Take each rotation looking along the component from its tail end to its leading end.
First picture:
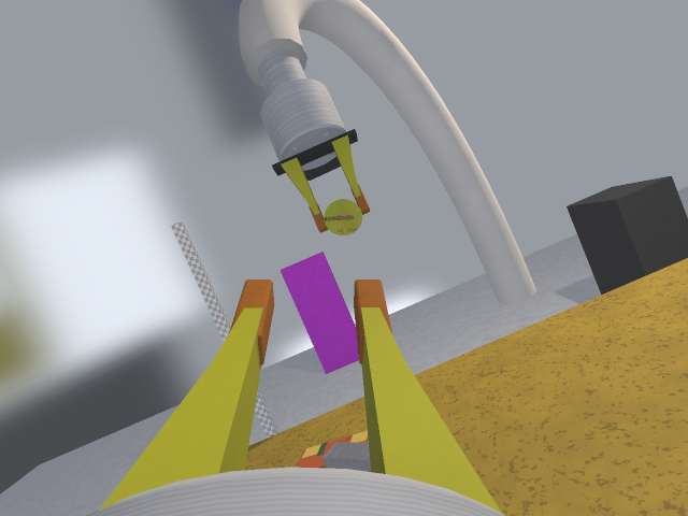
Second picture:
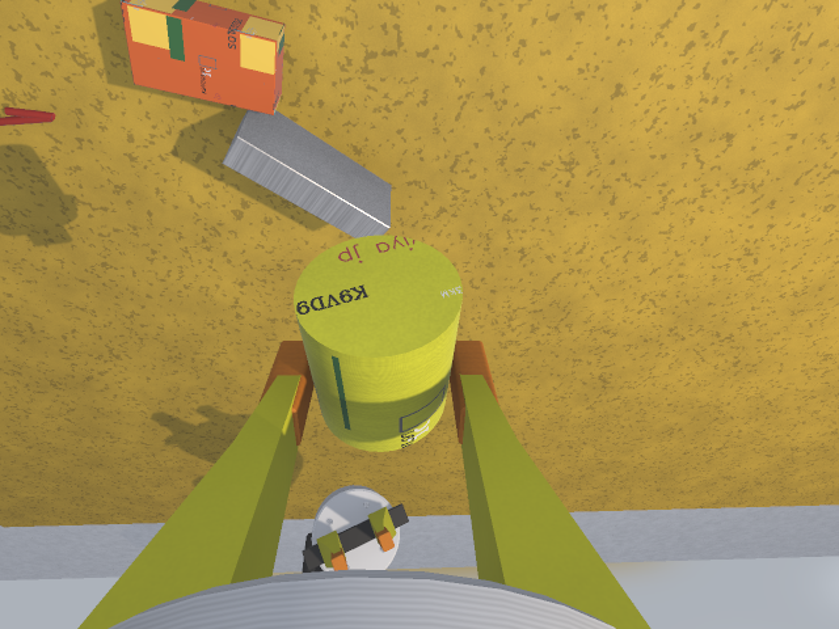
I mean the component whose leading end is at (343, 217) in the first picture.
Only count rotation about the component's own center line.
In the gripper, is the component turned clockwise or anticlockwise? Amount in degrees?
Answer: Anticlockwise, 20 degrees
